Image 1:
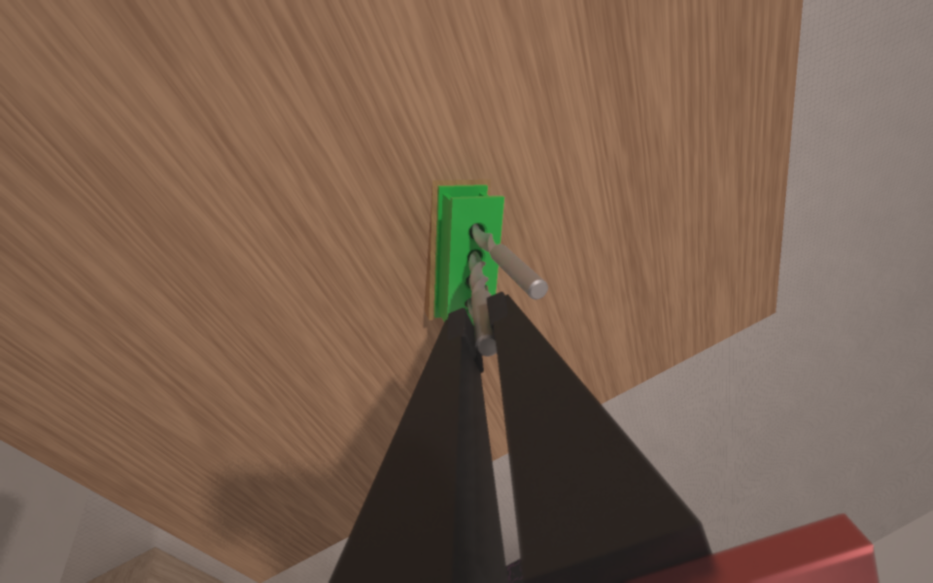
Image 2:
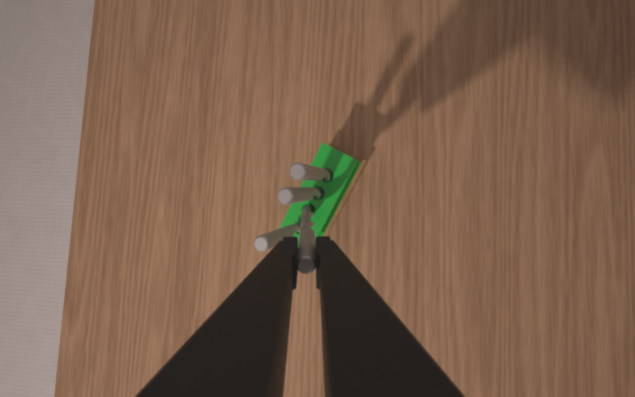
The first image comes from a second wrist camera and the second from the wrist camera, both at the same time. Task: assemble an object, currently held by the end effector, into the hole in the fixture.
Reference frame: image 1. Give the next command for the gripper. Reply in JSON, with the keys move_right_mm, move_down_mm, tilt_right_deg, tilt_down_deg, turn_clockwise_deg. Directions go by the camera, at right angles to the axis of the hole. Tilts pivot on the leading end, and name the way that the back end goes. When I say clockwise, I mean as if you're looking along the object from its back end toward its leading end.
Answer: {"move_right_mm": -0.1, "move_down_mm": 0.0, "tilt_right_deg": 17, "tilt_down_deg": 4, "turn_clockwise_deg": 0}
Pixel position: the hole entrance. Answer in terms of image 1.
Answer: (475, 257)
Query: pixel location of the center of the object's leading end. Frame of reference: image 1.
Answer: (476, 258)
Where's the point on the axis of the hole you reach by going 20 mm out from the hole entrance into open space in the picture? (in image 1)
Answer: (489, 272)
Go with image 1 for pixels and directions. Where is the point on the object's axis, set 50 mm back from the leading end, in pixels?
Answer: (481, 296)
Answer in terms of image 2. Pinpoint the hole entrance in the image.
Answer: (308, 210)
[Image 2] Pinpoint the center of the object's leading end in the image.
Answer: (308, 210)
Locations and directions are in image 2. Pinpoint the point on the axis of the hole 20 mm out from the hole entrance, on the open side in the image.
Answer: (300, 212)
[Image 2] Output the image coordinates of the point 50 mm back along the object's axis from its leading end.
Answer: (307, 232)
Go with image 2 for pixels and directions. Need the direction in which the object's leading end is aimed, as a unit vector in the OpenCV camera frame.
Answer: [-0.02, -0.22, 0.97]
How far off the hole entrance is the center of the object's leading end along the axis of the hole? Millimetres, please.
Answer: 1.0 mm
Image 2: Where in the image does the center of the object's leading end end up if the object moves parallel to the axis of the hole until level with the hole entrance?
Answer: (308, 210)
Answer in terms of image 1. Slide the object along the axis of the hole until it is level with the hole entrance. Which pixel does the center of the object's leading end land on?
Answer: (476, 257)
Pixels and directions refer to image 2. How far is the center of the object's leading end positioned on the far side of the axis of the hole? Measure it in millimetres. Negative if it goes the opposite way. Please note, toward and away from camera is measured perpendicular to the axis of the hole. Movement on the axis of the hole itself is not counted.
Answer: 0.1
